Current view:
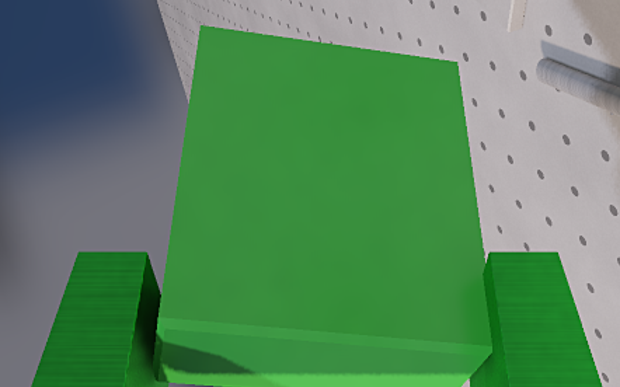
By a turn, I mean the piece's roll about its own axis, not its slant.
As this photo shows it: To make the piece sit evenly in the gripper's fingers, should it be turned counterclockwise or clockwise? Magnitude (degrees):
12° counterclockwise
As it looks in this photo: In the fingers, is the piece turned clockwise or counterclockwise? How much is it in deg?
12° clockwise
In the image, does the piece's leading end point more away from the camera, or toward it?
away
